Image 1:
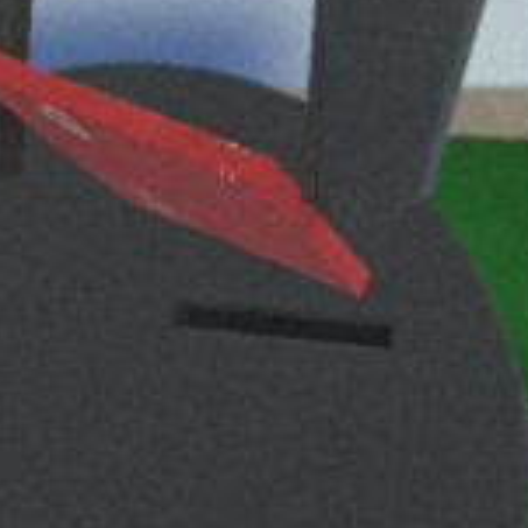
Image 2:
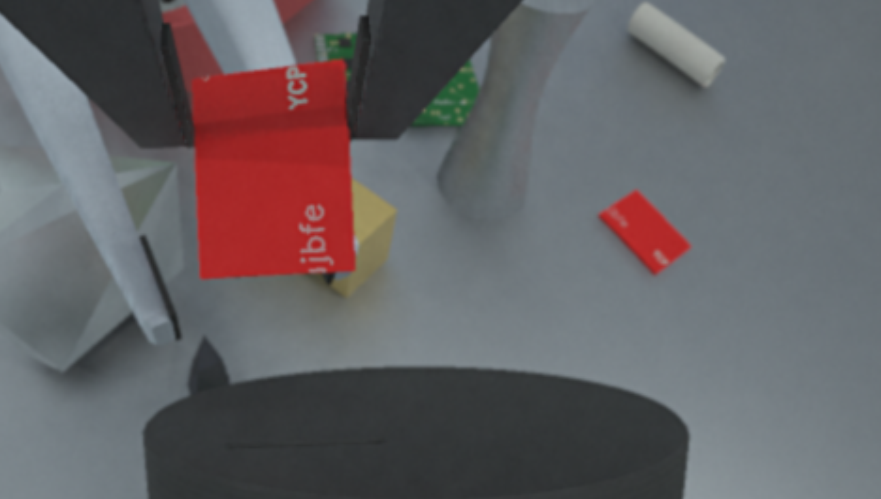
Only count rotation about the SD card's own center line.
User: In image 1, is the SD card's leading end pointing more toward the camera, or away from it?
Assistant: Away
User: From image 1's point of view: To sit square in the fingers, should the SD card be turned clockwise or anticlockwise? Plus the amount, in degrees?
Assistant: 16.6 degrees anticlockwise
